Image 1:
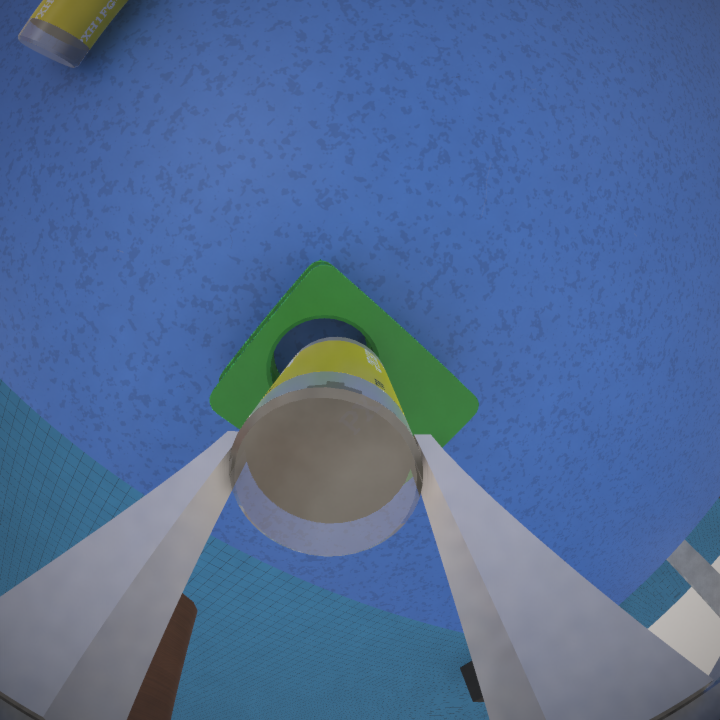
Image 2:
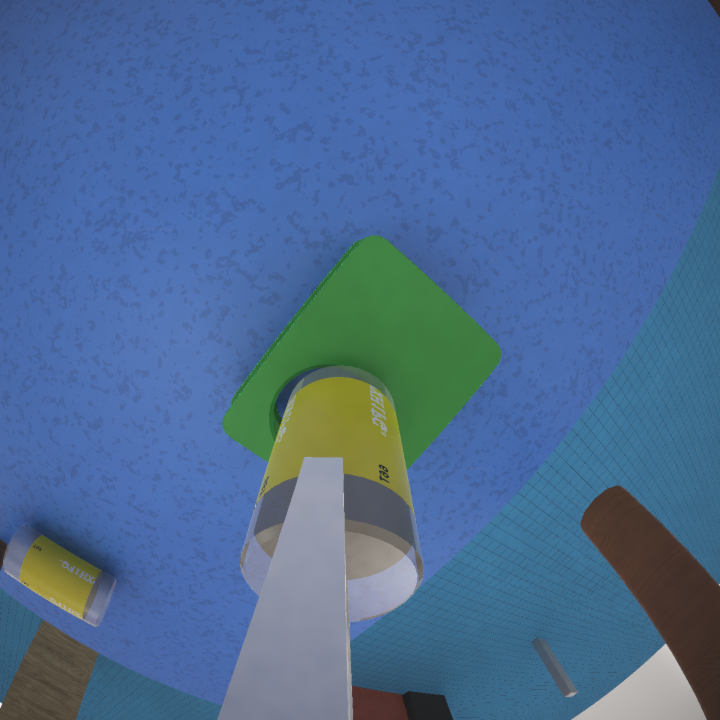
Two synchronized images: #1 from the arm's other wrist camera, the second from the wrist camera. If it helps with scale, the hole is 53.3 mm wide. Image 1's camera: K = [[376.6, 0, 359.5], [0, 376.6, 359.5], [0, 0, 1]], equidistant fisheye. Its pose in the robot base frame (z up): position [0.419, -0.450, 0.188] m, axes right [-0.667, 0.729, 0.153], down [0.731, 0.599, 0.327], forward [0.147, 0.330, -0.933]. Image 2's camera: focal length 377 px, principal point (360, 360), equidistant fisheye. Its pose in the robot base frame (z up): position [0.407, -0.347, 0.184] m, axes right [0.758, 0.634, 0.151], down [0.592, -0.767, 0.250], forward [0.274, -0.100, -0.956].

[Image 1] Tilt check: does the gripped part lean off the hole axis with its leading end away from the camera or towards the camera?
Away
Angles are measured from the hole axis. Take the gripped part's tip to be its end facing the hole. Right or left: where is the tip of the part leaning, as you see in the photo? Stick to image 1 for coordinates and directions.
right
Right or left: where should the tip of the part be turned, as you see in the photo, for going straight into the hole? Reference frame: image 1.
left
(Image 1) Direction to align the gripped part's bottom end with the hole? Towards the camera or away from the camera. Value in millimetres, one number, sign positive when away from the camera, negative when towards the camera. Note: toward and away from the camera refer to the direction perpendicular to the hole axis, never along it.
-7.6
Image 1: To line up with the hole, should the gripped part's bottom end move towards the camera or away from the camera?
Towards
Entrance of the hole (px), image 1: (324, 371)
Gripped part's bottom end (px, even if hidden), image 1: (336, 387)
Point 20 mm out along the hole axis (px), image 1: (326, 387)
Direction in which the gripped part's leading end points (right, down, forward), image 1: [-0.03, -0.19, 0.98]
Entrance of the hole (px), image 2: (327, 420)
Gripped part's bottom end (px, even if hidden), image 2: (341, 413)
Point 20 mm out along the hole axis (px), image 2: (330, 438)
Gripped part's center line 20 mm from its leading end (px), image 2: (339, 436)
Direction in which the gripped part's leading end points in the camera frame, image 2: [-0.01, -0.38, 0.93]
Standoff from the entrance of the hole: 5.3 mm
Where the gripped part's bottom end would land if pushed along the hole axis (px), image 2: (340, 409)
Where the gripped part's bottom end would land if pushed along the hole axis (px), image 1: (335, 383)
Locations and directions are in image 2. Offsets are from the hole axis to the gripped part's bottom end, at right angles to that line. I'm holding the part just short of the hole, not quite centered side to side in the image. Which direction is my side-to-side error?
Rightward.
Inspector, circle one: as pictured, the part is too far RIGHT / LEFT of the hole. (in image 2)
Right
